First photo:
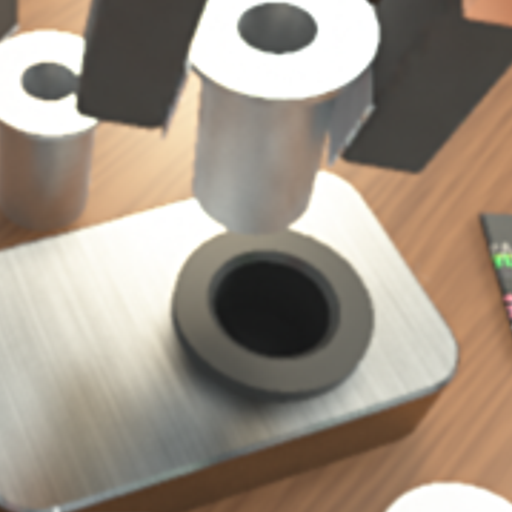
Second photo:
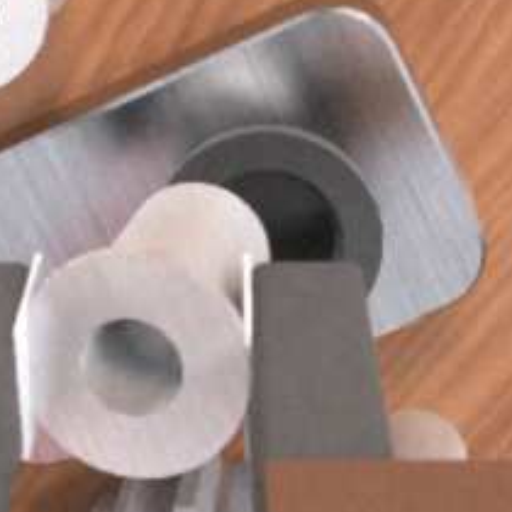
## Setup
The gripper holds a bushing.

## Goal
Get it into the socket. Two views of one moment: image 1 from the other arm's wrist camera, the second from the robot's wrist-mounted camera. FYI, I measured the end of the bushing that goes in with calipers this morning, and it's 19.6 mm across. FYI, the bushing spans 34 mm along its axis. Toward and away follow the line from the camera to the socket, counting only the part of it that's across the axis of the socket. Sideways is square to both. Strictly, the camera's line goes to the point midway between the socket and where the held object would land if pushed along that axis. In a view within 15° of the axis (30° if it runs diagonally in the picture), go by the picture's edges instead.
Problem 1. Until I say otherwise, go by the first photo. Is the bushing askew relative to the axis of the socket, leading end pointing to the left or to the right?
right

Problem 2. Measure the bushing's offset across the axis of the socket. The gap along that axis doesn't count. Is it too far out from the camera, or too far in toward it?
Too far out from the camera, 4.6 mm.

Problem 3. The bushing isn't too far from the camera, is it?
Yes, it is.

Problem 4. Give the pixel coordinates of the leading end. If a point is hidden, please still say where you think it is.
[252, 187]

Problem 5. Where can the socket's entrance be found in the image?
[273, 303]

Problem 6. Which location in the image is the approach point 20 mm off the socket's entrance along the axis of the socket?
[300, 234]

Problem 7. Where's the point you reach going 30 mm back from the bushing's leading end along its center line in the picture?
[274, 47]

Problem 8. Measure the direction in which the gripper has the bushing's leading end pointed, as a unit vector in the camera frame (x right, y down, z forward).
[0.06, 0.56, 0.82]

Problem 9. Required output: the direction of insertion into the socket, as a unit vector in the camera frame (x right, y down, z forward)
[-0.03, 0.56, 0.83]

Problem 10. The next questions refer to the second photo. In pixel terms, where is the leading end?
[197, 251]

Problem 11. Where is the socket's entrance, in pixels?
[267, 242]

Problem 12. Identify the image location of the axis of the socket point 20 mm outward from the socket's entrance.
[258, 296]

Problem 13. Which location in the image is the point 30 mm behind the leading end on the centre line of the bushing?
[140, 352]

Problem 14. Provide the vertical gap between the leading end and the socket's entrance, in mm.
21.8 mm

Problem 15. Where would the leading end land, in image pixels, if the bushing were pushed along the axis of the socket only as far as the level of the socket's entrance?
[214, 197]

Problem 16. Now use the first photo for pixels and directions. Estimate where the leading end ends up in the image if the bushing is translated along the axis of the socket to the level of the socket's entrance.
[227, 266]

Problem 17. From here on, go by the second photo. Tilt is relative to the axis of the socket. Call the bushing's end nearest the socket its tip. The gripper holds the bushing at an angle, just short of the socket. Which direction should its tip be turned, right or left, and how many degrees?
Left, 6 degrees

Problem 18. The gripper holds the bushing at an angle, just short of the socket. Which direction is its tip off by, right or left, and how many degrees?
Right, 6 degrees
